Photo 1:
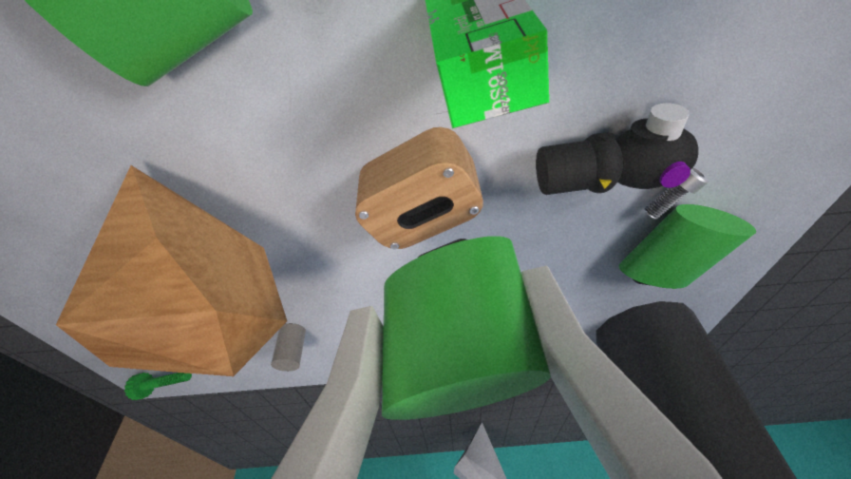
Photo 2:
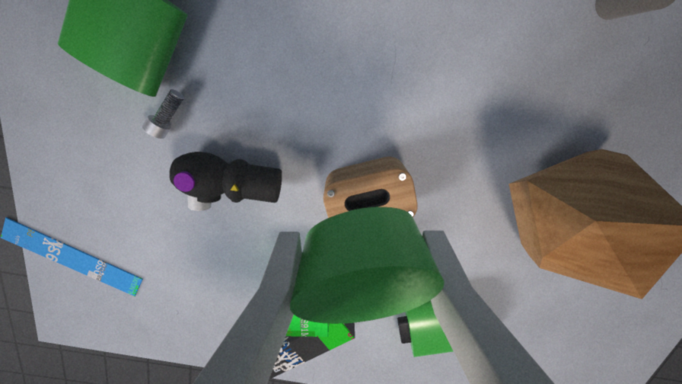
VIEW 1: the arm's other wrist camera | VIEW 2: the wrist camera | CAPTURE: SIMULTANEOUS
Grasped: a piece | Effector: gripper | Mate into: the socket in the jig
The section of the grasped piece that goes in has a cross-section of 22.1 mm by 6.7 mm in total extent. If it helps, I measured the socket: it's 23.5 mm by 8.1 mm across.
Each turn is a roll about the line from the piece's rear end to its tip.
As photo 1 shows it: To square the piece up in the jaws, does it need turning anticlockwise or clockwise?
clockwise
